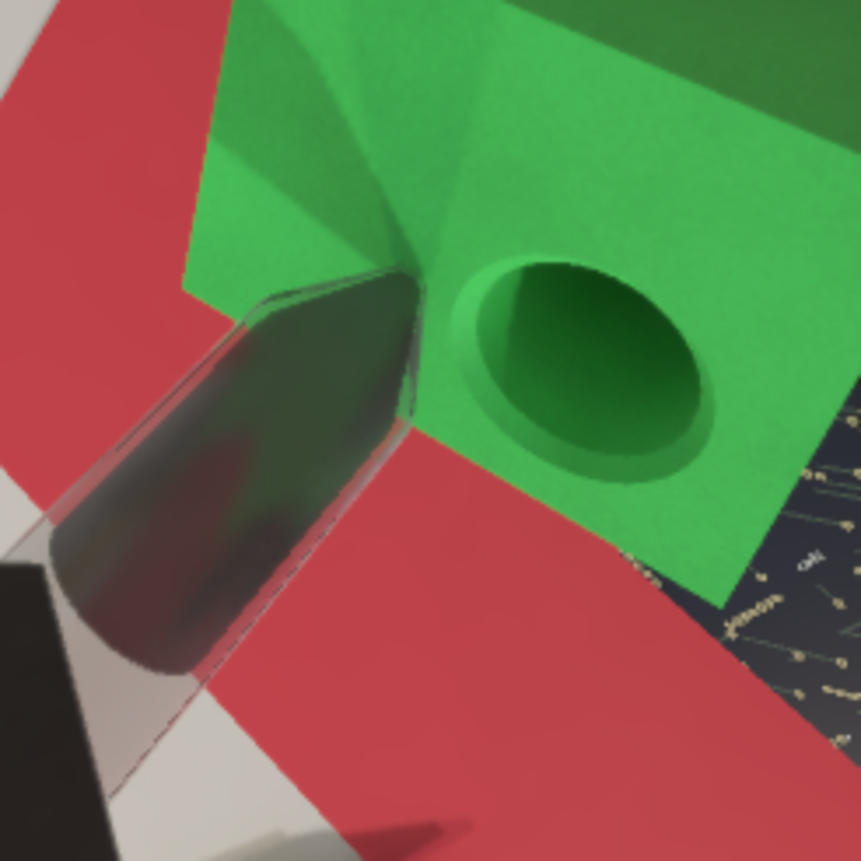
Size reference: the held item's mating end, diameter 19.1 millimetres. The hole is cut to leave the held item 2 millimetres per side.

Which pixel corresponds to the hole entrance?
[575, 371]

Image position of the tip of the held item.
[407, 284]

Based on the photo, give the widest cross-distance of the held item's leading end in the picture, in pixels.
46 px

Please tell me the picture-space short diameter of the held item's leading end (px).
32 px

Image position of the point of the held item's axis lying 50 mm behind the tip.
[129, 590]

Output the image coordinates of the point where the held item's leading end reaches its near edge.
[416, 270]

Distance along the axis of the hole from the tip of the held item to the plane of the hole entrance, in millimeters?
1.2 mm

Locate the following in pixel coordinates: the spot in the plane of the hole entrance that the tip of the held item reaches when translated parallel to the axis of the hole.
[412, 278]

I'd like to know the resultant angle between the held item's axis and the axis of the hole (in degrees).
0°
